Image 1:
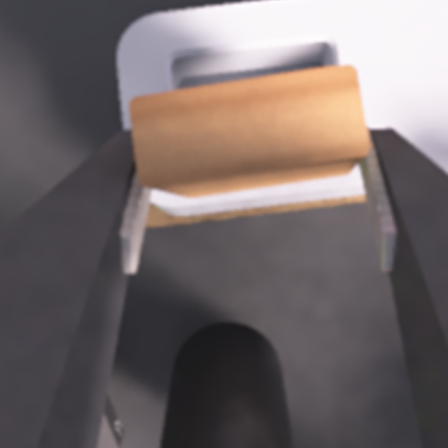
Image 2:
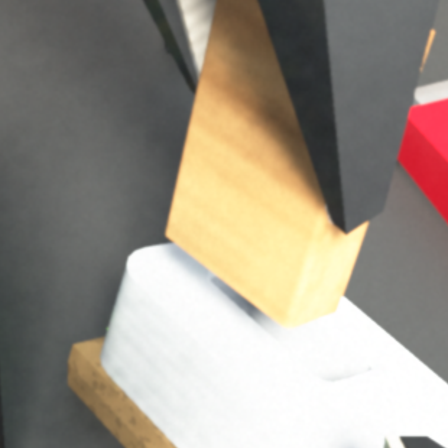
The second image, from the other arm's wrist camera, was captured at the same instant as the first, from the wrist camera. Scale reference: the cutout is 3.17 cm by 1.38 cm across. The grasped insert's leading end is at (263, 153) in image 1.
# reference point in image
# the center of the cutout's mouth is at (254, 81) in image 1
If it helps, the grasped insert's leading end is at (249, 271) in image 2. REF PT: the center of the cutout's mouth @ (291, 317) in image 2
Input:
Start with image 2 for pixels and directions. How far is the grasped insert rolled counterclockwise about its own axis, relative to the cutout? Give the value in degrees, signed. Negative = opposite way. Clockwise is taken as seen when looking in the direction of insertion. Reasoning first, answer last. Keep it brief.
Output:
Across its leading end, its midline runs from (189, 225) to (314, 320)
Matched to the cutout, that would run from (191, 225) to (312, 321)
So it's rolled about 1° counterclockwise
Final answer: 1

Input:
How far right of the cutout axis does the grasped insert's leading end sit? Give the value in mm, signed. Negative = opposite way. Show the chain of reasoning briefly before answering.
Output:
Leading end at (249, 271), cutout at (291, 317)
Gap along the axis ≈ 12.8 mm
Pushed straight in, it lands at (225, 334)
Its miss has a component of 55.1 px left
Scale that way ≈ 5.81 px/mm
Offset = 55.1 / 5.81 = 9.5 mm
Final answer: -9.5

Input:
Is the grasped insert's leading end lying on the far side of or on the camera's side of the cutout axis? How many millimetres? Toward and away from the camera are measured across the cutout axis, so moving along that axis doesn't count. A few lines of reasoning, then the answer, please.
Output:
Image 2: leading end at (249, 271), cutout at (291, 317)
Image 1: leading end at (263, 153), cutout at (254, 81)
Let g be the gap along the axis, d the offset away from image 2's camera, and s the offset to the right in image 2
s ≈ -9.5 mm
In image 2 it looks 4.3 mm out along the axis: 0.86 g + 0.51 d + 0.01 s = 4.3
In image 1 it looks 1.3 mm across the axis (right is positive): -0.66 d + 0.75 s = 1.3
Solving: g = 12.7 mm, d = -12.8 mm
Final answer: camera's side, 12.8 mm

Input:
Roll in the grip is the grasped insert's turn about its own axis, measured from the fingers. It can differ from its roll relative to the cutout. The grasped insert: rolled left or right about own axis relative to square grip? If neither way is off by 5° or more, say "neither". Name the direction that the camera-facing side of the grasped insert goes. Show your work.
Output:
Across its leading end, its midline runs from (189, 225) to (314, 320)
Square in the fingers, that would run from (198, 223) to (304, 323)
So it's rolled about 8° right
Final answer: right

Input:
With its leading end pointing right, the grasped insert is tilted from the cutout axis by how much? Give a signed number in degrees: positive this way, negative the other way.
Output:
5
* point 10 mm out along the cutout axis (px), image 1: (254, 69)
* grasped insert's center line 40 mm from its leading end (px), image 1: (250, 129)
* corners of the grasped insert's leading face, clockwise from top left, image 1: (175, 132), (342, 107), (353, 174), (184, 199)
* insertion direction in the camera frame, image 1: [-0.01, 0.15, 0.99]
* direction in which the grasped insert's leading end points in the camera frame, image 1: [0.04, 0.08, 1.00]
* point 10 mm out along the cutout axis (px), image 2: (311, 270)
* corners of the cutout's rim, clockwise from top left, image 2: (207, 273), (261, 261), (378, 364), (325, 381)
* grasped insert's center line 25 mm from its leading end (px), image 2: (290, 126)
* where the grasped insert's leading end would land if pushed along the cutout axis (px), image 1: (263, 163)
